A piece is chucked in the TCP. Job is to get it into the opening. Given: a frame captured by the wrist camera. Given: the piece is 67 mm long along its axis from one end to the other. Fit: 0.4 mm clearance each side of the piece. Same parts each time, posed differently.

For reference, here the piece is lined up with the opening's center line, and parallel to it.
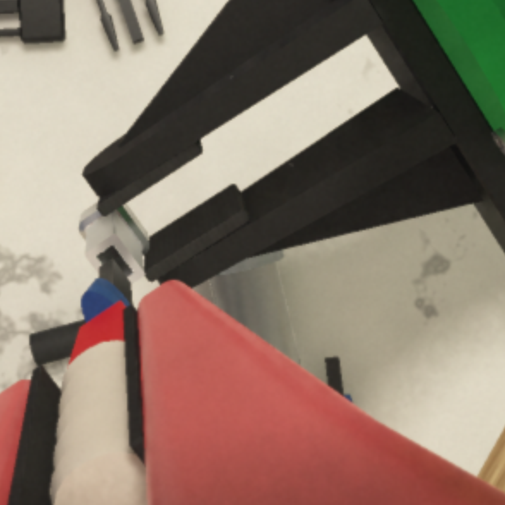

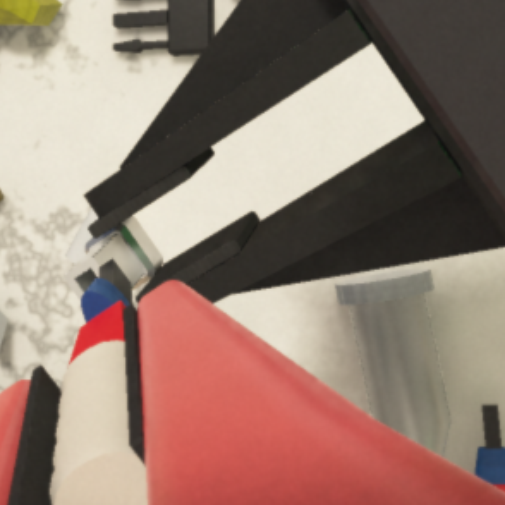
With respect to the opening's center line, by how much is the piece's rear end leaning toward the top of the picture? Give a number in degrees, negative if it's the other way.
0

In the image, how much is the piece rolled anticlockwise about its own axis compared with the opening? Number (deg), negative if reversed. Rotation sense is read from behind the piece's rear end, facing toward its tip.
-1

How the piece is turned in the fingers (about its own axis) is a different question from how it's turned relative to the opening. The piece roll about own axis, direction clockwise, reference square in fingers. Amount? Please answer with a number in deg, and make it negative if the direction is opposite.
0

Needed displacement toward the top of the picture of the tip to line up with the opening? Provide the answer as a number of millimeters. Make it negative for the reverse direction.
-2.9

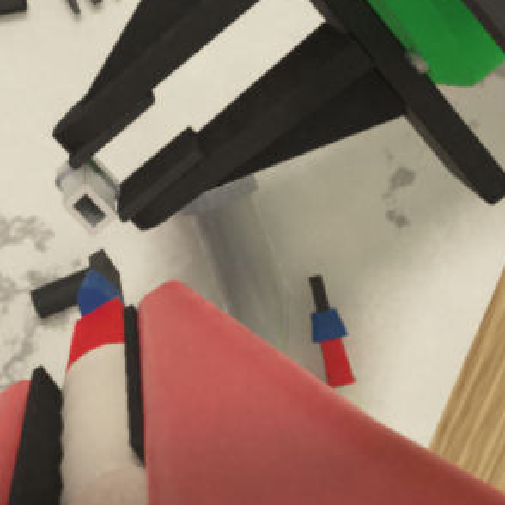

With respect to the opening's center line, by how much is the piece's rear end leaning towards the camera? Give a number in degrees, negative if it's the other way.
0

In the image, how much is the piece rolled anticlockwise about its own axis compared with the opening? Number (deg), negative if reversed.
-10

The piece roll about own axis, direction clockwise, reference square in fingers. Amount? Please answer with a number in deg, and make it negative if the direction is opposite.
3

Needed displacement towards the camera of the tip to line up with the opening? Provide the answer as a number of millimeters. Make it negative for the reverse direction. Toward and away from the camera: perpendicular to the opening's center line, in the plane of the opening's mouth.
1.0

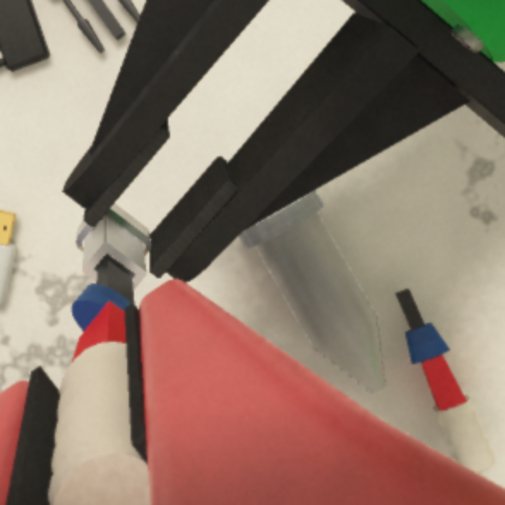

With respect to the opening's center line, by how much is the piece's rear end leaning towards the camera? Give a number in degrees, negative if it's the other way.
0

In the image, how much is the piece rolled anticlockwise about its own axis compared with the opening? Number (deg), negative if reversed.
0

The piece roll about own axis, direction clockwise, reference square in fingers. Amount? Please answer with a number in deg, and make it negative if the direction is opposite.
-17

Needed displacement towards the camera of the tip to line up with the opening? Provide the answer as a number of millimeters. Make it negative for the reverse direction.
0.0

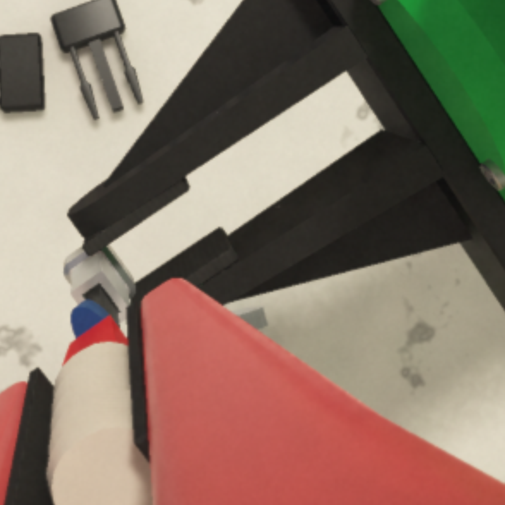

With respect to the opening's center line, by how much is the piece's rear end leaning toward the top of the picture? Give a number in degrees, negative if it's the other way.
0

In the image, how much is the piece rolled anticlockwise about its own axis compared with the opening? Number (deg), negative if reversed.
0

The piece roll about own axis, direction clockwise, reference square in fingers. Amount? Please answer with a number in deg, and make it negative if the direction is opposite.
0

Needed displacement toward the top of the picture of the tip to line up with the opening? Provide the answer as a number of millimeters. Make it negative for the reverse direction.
0.0

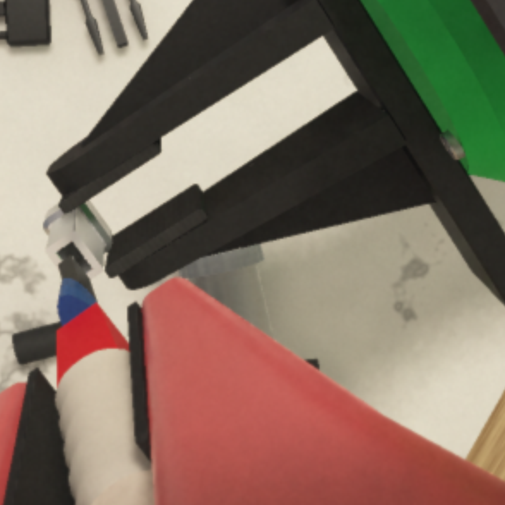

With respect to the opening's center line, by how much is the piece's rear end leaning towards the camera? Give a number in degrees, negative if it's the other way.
-1

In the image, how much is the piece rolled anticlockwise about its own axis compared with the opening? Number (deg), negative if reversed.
0

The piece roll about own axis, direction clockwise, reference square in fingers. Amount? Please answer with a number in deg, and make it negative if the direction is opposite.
0

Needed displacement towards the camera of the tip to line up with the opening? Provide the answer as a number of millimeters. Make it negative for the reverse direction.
-1.3

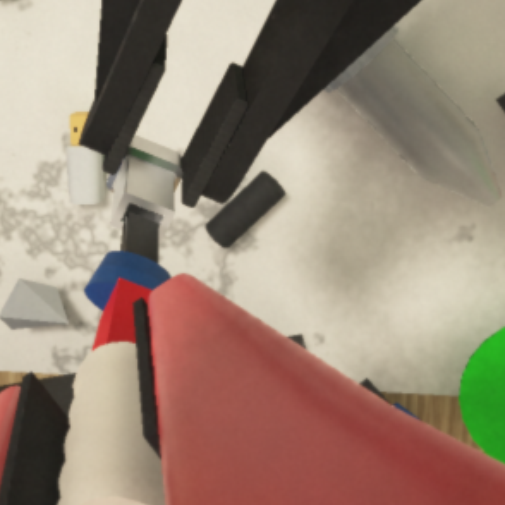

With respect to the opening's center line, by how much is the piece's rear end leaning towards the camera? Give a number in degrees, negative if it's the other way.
0

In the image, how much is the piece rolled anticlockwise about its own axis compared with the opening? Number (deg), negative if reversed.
0

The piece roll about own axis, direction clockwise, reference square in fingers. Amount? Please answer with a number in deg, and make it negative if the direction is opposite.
-32

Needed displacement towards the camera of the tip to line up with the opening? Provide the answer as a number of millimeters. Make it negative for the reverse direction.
-0.1

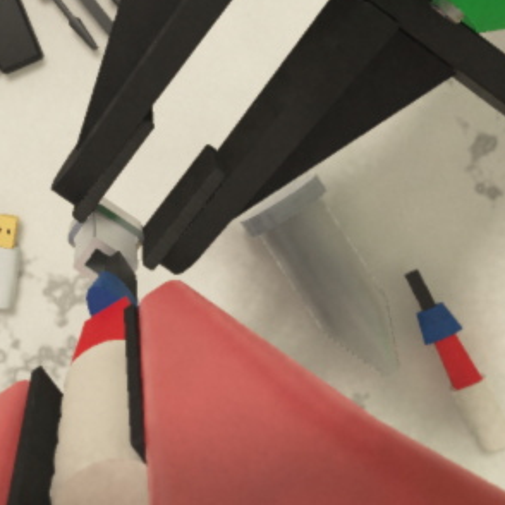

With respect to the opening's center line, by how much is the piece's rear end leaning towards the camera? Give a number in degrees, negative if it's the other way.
-1

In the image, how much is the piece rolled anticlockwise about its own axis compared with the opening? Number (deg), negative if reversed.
-22

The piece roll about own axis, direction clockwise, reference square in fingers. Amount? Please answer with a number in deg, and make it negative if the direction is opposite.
2

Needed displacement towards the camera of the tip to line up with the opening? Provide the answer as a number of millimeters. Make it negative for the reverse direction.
0.0
